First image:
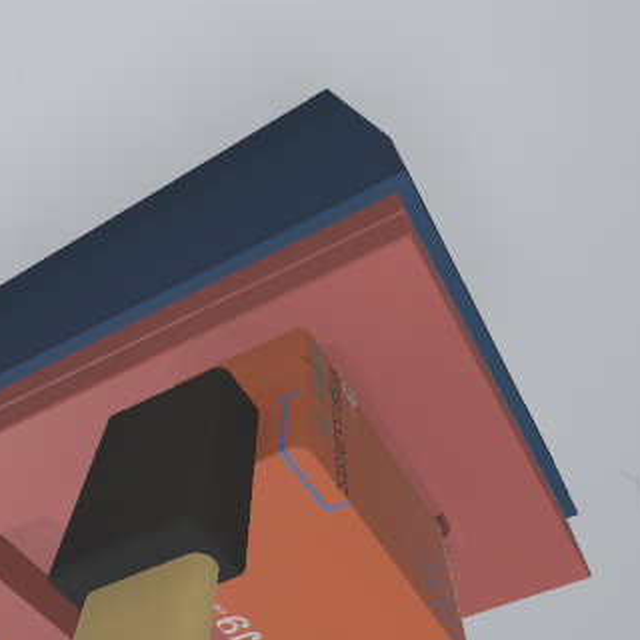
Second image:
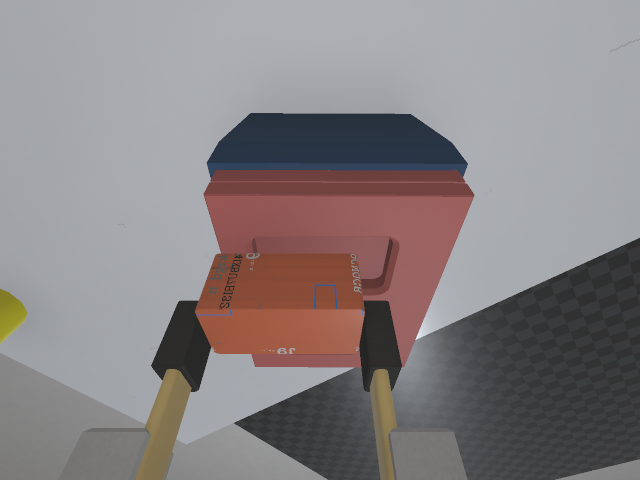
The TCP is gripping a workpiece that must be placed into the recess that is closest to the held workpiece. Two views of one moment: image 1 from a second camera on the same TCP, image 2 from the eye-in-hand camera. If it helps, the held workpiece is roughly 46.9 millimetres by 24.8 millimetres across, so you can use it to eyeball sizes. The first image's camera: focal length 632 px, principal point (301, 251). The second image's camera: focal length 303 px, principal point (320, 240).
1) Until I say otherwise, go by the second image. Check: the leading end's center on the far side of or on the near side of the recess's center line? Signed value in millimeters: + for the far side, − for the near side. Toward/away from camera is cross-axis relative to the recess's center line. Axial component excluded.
-2.3
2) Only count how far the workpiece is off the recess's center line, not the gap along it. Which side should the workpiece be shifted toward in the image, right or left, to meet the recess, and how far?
Right, 12.0 mm
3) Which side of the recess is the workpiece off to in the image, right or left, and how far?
Left, 12.0 mm
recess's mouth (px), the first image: (325, 484)
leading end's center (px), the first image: (308, 467)
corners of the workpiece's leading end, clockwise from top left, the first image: (152, 394), (304, 322), (444, 532), (311, 580)
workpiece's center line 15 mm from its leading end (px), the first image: (309, 555)
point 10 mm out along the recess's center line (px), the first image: (328, 534)
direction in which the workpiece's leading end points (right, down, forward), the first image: [0.00, -0.46, 0.89]
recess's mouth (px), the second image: (322, 268)
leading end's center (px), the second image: (288, 278)
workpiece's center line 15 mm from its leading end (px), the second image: (284, 314)
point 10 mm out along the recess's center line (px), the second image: (322, 289)
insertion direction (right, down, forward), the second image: [0.00, -0.67, 0.74]
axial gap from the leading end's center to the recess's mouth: 7.5 mm
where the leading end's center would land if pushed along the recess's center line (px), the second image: (290, 262)
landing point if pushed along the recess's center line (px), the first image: (307, 432)
